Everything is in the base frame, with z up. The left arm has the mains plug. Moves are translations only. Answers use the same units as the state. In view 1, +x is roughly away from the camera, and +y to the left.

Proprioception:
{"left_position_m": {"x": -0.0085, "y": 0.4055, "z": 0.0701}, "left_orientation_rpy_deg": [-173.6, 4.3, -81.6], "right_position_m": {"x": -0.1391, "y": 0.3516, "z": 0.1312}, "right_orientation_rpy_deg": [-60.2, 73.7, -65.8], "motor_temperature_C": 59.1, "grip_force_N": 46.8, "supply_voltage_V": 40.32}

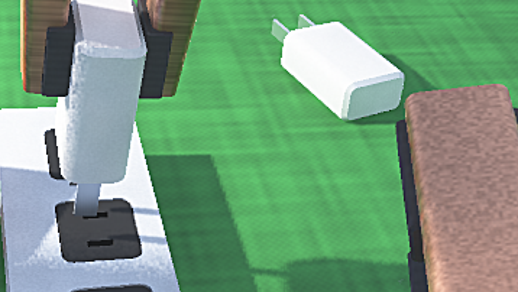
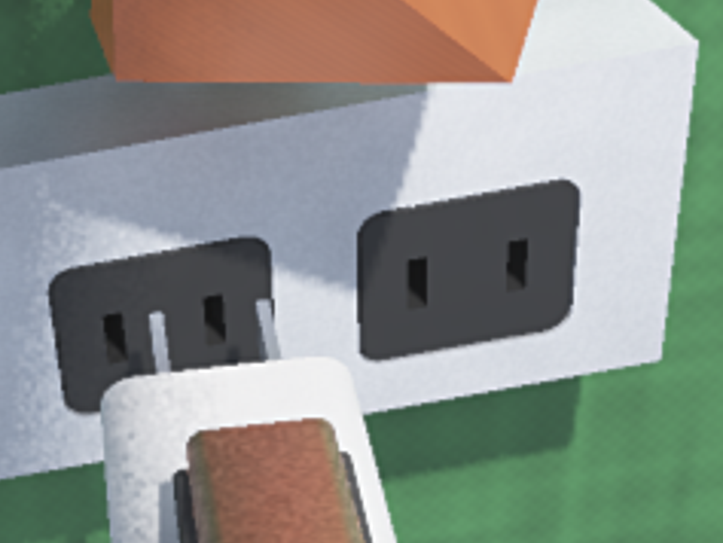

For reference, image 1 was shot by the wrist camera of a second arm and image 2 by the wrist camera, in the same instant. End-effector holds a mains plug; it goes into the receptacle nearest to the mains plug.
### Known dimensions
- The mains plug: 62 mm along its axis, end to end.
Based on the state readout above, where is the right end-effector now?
{"x": -0.1391, "y": 0.3516, "z": 0.1312}

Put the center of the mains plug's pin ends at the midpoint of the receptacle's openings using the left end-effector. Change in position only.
{"x": -0.0039, "y": -0.0046, "z": -0.0074}

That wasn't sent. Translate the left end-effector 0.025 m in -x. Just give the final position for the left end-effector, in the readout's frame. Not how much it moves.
{"x": -0.0335, "y": 0.4055, "z": 0.0701}
